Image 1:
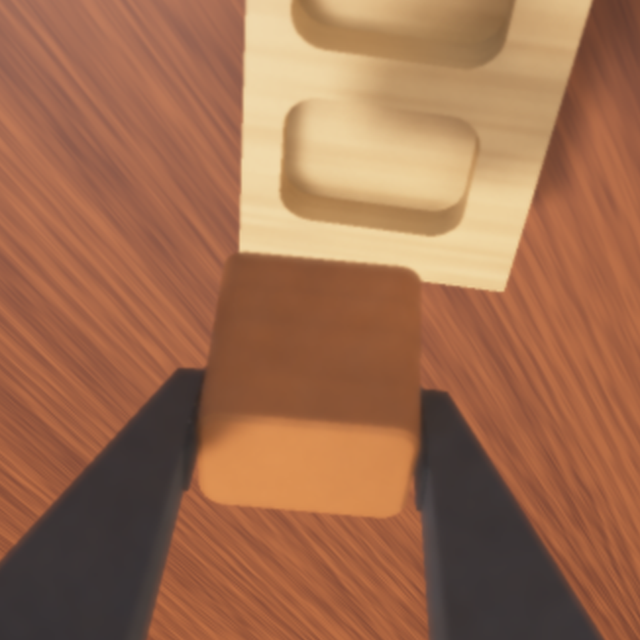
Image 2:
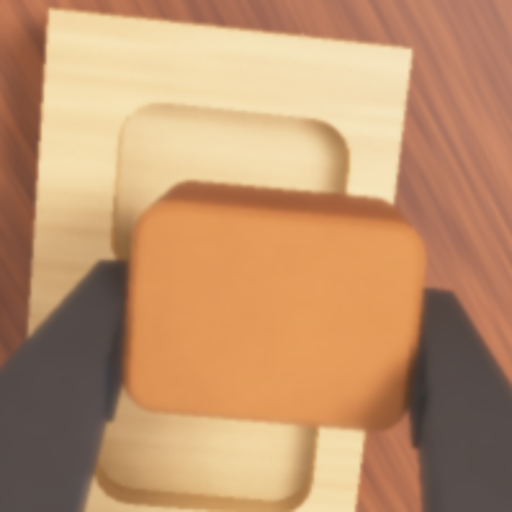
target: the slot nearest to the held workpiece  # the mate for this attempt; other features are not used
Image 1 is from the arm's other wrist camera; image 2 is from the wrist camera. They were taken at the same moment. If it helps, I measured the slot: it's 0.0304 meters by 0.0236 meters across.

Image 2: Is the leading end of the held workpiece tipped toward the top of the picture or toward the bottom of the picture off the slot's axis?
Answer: Down

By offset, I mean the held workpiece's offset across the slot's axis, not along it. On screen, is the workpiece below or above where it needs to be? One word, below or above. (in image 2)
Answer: below

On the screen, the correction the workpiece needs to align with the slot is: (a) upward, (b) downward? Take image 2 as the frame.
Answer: (a) upward

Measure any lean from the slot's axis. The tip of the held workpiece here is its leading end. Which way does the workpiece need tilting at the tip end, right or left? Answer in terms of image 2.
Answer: Left

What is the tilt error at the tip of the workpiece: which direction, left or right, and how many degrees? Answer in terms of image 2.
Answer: Right, 2.3°

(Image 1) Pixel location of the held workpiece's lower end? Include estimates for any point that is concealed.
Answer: (319, 305)

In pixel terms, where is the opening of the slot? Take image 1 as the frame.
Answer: (376, 171)

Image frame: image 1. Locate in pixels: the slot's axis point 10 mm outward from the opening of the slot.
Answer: (371, 211)

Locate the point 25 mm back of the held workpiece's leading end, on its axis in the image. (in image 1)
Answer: (306, 456)

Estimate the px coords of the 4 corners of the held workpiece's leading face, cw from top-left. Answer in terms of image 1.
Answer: (229, 250), (419, 267), (401, 356), (230, 340)

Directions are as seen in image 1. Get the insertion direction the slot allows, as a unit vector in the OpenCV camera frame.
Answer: [0.10, -0.77, 0.63]

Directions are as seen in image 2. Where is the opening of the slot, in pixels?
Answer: (230, 200)

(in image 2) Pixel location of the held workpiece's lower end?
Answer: (276, 276)

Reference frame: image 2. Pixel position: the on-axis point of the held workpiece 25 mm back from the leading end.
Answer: (273, 315)

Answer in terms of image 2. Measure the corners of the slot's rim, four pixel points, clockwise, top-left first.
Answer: (121, 97), (355, 122), (334, 299), (107, 277)

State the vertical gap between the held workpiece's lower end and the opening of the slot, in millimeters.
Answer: 34.7 mm

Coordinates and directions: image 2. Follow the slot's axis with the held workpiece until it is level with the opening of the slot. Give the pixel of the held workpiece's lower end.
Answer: (269, 227)

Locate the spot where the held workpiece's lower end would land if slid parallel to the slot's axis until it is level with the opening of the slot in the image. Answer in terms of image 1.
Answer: (343, 150)

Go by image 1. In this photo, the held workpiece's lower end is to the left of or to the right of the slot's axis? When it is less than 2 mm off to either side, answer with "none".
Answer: Left

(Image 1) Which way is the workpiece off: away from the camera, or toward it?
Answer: toward

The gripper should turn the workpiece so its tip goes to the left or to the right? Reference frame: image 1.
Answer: So the tip goes to the right.

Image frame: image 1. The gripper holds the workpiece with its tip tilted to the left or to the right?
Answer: The tip is tilted to the left.
